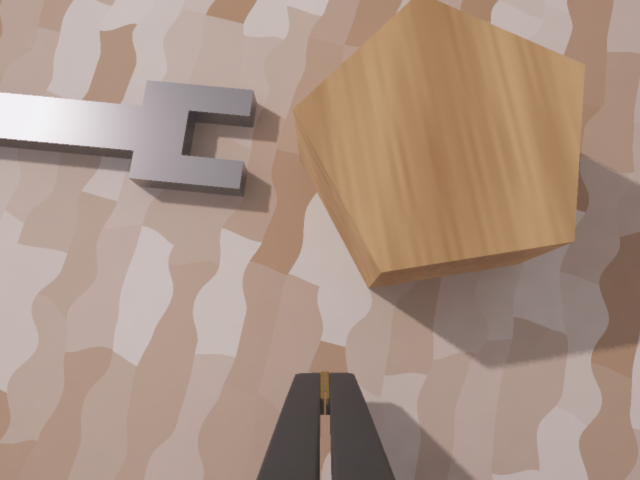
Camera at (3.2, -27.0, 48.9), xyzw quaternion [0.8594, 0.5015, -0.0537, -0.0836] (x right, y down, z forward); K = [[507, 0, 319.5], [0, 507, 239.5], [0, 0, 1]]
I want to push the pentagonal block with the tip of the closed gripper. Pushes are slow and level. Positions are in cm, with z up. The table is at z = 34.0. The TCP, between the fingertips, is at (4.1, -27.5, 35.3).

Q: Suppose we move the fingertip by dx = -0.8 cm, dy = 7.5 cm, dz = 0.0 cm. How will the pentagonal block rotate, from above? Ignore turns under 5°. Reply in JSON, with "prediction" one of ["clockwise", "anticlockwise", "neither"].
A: {"prediction": "anticlockwise"}
